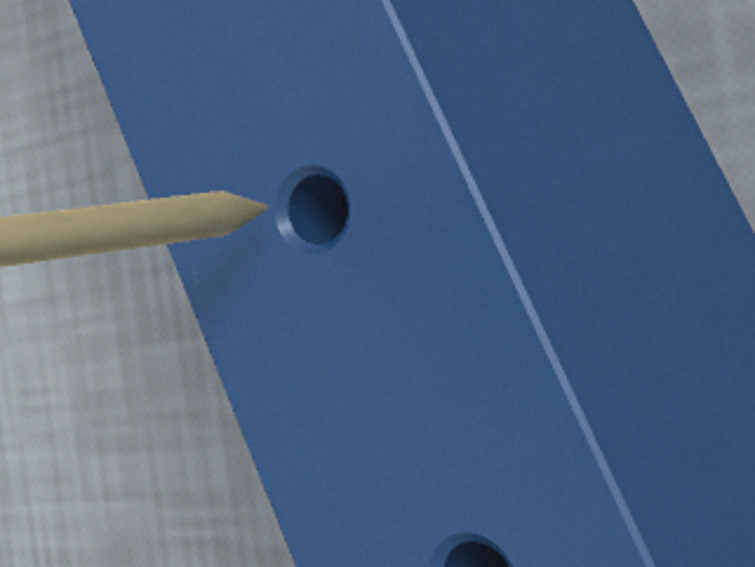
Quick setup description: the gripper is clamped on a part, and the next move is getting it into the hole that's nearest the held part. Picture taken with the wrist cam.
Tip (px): (265, 207)
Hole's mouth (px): (311, 209)
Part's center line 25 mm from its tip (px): (59, 234)
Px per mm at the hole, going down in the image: 11.6
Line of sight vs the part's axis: 39 degrees
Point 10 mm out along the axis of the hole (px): (237, 213)
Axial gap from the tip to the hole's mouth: 2.3 mm
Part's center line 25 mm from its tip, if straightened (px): (62, 216)
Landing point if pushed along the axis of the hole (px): (281, 207)

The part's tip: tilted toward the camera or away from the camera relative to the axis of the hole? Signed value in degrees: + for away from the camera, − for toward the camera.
-1

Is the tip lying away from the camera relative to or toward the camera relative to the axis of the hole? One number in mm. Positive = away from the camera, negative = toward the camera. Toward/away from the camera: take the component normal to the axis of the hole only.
3.1

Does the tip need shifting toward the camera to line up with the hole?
Yes

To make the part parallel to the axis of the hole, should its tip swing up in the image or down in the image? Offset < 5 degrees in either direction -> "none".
none

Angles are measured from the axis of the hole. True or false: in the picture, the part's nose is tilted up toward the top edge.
True

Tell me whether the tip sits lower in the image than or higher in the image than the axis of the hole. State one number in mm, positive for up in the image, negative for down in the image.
0.4
